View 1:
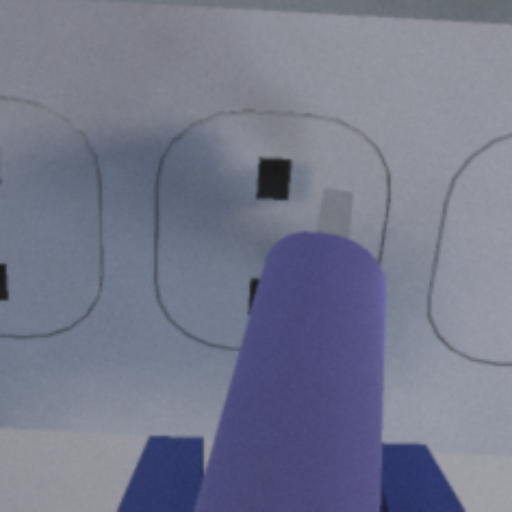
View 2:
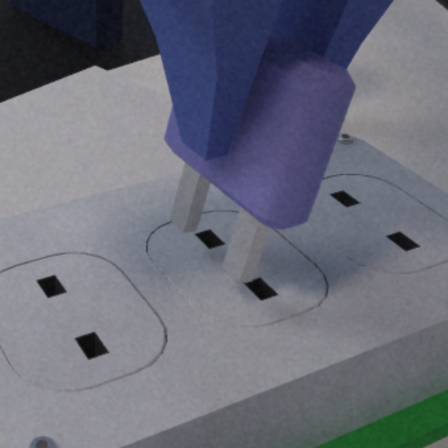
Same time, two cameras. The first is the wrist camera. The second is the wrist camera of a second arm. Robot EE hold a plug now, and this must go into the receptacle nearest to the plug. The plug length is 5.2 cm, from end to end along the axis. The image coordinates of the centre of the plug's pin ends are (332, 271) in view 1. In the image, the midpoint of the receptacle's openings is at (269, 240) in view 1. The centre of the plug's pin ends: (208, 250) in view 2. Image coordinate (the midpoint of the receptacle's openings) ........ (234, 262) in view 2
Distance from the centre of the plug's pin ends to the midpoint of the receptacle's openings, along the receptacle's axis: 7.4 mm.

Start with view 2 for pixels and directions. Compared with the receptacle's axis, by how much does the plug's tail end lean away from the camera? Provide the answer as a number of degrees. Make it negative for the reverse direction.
+8
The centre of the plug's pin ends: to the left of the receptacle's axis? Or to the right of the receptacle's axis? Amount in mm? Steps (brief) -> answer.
Tip at (208, 250), receptacle at (234, 262)
Gap along the axis ≈ 7.4 mm
Pushed straight in, it lands at (205, 275)
Its miss has a component of 26.9 px to the left
Scale that way ≈ 4.18 px/mm
Offset = 26.9 / 4.18 = 6.4 mm
Final answer: left, 6.4 mm
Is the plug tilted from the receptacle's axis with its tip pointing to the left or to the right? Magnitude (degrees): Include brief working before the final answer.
Tip at (208, 250)
50 mm back along its center line: (270, 46)
If it were straight, that would be at (228, 50)
The difference has a component of 41.1 px to the right
At about 4.98 px/mm, that's 41.1 / 4.98 = 8.3 mm
Its tail end leans asin(8.3 / 50) = 10° that way, so its tip points to the left
Final answer: left, 10°
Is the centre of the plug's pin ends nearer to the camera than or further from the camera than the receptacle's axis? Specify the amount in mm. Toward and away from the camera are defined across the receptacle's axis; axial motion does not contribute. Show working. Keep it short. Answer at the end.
View 2: tip at (208, 250), receptacle at (234, 262)
View 1: tip at (332, 271), receptacle at (269, 240)
Let g be the gap along the axis, d the offset away from view 2's camera, and s the offset to the right in view 2
s ≈ -6.4 mm
In view 2 it looks 2.0 mm out along the axis: 0.8 g + 0.6 d + 0.01 s = 2.0
In view 1 it looks 9.0 mm across the axis (right is positive): -0.68 d - 0.73 s = 9.0
Solving: g = 7.4 mm, d = -6.4 mm
Final answer: nearer, 6.4 mm
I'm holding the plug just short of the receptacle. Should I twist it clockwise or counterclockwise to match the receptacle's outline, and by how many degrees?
Clockwise, 2 degrees.
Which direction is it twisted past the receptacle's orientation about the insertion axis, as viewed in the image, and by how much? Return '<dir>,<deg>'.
counterclockwise,2
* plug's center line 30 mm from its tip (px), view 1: (303, 481)
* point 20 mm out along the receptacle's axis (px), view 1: (273, 347)
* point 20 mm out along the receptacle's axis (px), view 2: (242, 194)
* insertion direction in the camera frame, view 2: [0.00, 0.84, 0.54]
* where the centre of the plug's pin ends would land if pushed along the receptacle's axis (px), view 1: (326, 237)
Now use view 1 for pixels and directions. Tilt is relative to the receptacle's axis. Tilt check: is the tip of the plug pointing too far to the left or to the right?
right
